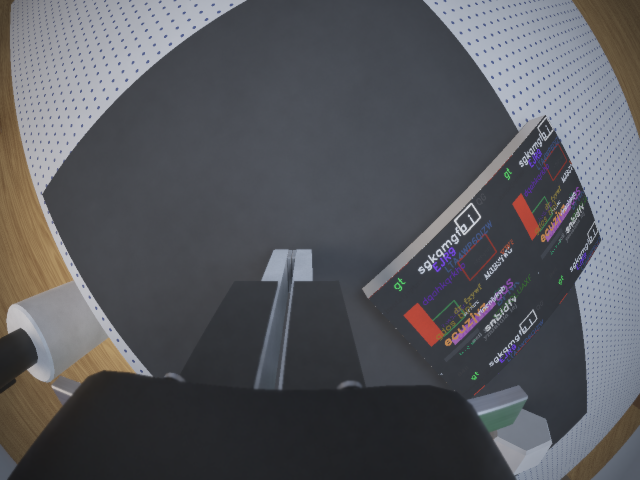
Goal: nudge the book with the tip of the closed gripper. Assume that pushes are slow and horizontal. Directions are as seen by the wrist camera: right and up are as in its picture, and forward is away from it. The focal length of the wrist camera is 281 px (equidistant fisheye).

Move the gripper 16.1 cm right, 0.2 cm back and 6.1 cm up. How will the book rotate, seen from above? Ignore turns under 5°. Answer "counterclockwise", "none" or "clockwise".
clockwise
